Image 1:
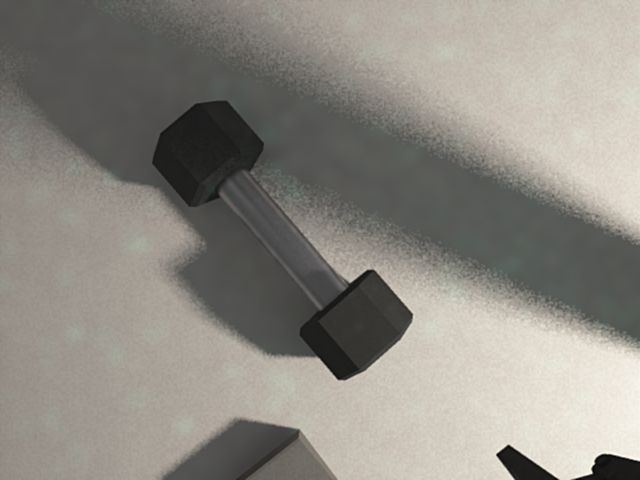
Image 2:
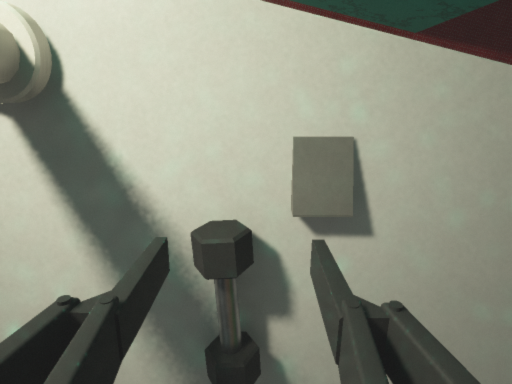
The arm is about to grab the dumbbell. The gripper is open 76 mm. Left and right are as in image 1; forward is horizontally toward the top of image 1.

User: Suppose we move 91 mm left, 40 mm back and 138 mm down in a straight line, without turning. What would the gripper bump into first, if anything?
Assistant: Nothing
